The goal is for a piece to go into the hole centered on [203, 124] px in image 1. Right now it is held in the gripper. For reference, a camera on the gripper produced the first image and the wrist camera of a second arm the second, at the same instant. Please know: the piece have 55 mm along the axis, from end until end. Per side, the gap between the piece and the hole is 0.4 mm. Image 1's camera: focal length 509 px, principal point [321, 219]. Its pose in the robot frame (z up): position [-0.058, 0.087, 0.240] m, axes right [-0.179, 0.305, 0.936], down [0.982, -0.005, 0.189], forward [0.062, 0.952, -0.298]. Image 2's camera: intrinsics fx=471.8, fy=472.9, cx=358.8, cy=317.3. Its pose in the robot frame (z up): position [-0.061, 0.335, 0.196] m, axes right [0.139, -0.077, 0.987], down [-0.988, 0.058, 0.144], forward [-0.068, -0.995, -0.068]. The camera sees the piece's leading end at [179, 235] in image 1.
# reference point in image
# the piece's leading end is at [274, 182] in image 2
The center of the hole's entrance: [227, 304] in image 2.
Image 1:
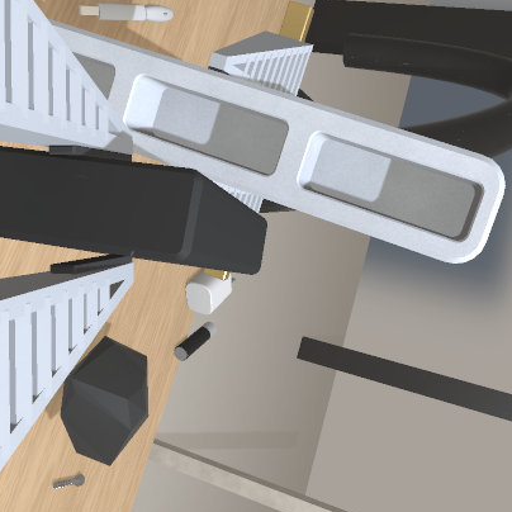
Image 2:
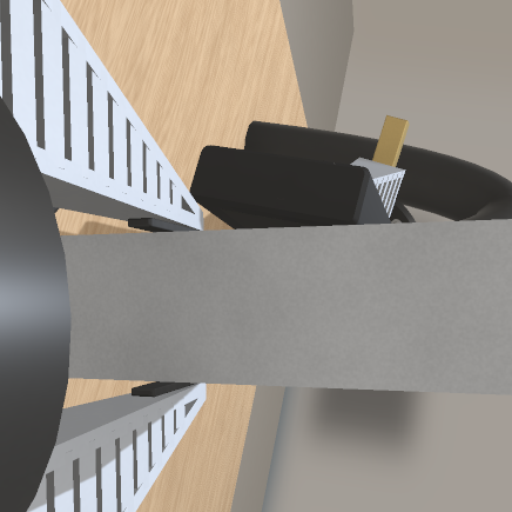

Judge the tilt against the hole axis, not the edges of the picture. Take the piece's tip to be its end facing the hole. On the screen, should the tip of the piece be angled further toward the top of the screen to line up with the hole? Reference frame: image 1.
Yes
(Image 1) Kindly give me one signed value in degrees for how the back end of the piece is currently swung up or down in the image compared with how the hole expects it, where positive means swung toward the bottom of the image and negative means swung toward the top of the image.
-11°
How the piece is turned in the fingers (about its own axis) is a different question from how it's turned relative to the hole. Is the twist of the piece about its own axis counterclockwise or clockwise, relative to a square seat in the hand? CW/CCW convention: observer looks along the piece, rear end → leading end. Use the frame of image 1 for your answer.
Clockwise
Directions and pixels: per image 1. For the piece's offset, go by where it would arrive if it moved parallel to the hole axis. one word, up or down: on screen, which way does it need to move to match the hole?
up
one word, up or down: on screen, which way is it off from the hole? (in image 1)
down
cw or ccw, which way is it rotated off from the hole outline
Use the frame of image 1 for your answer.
ccw
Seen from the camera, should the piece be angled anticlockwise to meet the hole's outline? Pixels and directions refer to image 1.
No
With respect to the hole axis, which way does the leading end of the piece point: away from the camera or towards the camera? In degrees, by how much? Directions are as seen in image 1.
Away, 3°
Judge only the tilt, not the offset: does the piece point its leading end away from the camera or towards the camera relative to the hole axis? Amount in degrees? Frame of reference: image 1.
Away, 3°
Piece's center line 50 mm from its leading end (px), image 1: [77, 202]
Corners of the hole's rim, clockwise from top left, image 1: [138, 72], [289, 121], [271, 177], [122, 126]
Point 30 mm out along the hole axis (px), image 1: [153, 105]
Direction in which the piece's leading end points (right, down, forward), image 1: [0.10, 0.15, 0.98]
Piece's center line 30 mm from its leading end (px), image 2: [310, 222]
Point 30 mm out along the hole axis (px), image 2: [275, 303]
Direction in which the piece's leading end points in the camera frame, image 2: [-0.21, -0.16, -0.96]
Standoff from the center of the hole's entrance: 11 mm
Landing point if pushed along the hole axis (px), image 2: [256, 171]
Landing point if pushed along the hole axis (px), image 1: [195, 233]
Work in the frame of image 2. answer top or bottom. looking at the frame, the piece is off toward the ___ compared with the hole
top
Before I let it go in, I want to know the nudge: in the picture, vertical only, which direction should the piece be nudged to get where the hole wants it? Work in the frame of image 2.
Down
